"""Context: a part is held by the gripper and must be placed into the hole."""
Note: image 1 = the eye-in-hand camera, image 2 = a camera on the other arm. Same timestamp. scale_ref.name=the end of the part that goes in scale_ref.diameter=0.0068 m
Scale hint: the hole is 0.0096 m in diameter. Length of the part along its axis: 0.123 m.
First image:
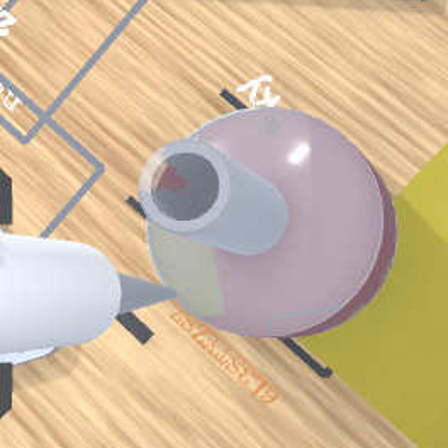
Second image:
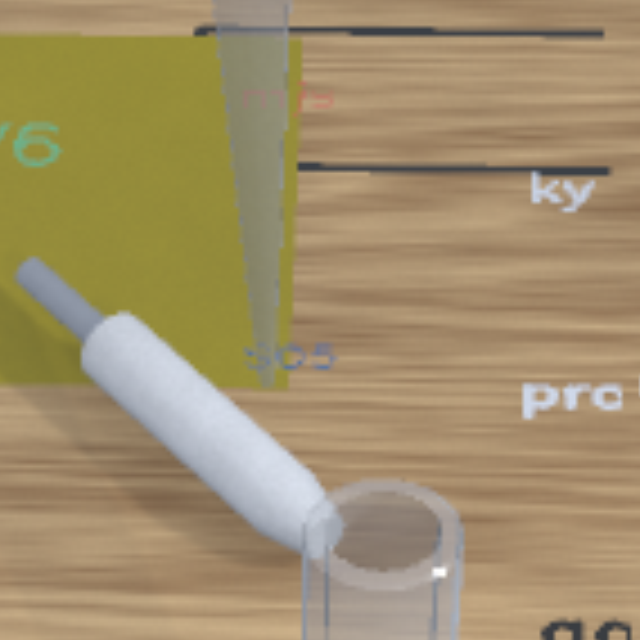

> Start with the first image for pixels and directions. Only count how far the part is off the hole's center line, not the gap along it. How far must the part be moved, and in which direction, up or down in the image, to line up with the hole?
15.1 mm up

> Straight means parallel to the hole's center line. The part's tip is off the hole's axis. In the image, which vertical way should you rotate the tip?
Down

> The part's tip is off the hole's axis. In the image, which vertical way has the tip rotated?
Up

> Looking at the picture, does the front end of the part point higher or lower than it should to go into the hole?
higher
